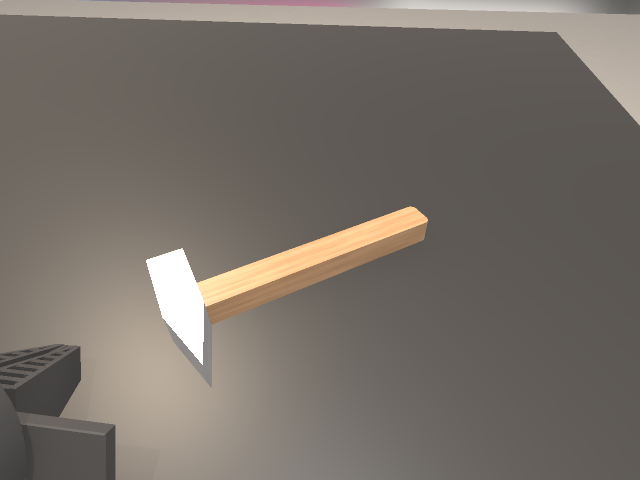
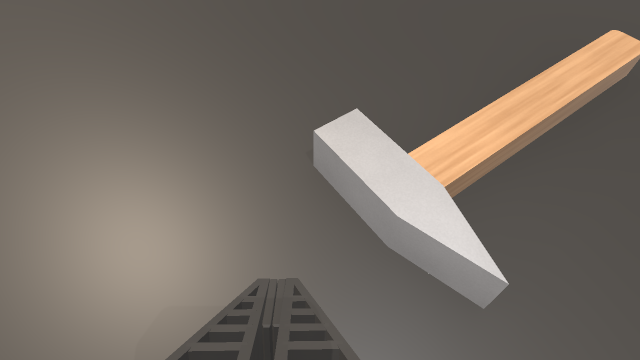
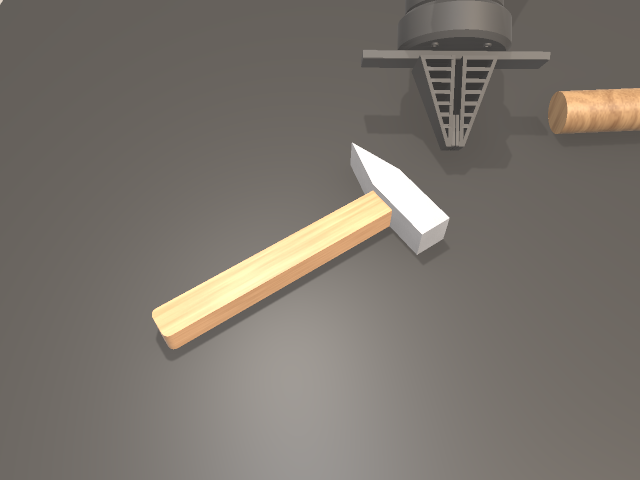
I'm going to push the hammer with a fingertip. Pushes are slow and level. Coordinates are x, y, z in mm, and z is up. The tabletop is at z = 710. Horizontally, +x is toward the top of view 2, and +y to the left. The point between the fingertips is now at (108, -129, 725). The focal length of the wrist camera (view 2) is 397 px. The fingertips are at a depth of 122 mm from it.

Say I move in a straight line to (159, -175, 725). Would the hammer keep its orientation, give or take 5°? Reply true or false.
true
